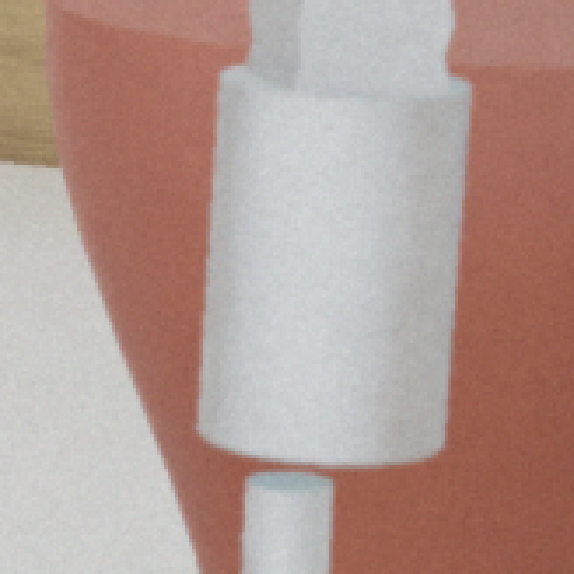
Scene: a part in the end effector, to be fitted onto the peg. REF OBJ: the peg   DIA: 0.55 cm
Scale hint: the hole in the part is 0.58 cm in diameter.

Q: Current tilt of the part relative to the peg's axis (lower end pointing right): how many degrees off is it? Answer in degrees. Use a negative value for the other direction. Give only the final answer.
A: -1
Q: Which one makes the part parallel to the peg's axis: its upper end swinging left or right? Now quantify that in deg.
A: Left, 1°
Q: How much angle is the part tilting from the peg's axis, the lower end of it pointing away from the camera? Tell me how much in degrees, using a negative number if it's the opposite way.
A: 0
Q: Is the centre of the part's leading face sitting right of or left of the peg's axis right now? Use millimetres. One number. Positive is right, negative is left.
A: 2
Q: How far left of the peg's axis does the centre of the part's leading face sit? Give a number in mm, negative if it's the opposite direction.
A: -2
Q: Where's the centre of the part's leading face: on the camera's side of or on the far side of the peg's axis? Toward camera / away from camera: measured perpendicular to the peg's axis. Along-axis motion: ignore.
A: Camera's side
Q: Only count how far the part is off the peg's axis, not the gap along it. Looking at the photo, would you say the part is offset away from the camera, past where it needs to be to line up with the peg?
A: No
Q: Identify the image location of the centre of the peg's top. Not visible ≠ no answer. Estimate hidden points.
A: (289, 482)
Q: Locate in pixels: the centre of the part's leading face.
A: (320, 440)
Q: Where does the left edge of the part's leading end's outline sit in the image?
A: (198, 433)
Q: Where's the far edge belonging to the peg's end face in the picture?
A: (290, 472)
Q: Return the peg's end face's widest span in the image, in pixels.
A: 86 px
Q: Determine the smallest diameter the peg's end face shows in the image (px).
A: 20 px
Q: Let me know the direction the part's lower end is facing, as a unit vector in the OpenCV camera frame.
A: [-0.03, 0.96, 0.29]
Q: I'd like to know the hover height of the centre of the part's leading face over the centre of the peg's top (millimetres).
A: 4 mm
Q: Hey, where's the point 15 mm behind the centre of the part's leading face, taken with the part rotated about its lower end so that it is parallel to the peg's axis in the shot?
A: (332, 202)
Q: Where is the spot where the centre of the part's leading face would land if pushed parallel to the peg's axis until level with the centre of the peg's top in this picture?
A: (317, 500)
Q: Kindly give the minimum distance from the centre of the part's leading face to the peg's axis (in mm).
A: 5 mm
